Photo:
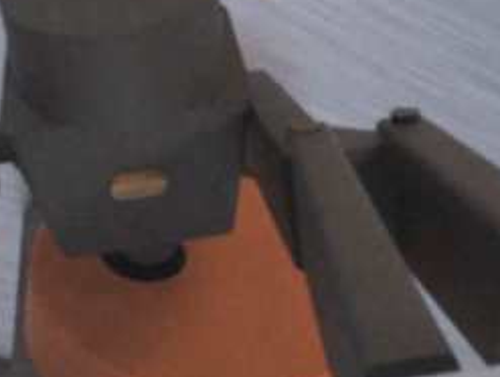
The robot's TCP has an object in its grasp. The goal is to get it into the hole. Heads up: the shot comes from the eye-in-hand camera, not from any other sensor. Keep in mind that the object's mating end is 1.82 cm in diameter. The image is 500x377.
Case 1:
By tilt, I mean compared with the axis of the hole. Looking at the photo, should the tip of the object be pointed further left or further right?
It should be pointed further left.
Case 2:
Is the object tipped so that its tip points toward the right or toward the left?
Its tip points toward the right.
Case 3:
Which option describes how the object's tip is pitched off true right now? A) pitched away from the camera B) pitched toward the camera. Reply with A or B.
A
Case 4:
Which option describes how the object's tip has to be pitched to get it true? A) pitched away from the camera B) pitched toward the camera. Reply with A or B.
B
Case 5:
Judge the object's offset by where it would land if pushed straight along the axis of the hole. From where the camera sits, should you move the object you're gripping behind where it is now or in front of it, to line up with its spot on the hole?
Behind
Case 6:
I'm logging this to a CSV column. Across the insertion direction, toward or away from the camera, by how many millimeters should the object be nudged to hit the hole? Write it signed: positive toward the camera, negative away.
-9
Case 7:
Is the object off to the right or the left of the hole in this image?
The right
